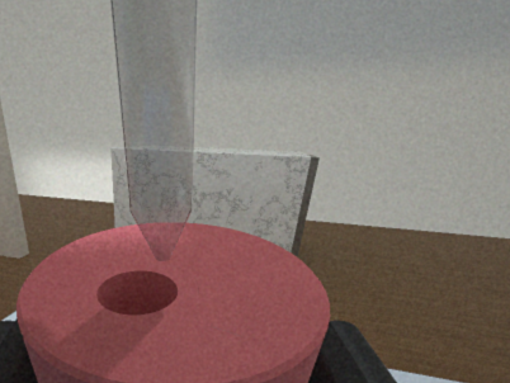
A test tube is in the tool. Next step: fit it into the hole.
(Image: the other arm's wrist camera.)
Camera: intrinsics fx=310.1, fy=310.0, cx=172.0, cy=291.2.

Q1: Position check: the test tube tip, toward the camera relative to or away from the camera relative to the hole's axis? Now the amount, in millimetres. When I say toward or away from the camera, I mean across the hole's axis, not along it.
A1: Away, 1 mm
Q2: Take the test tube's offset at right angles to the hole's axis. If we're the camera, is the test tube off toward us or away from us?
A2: away from us
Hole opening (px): x=137, y=290
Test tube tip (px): x=162, y=258
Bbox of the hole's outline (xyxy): [96, 270, 177, 315]
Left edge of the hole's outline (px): x=96, y=292
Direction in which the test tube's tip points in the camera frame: [0.01, 0.83, 0.56]
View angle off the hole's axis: 57 degrees
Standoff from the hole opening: 5 mm
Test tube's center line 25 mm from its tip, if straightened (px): x=160, y=45
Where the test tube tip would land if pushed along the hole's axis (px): x=163, y=286
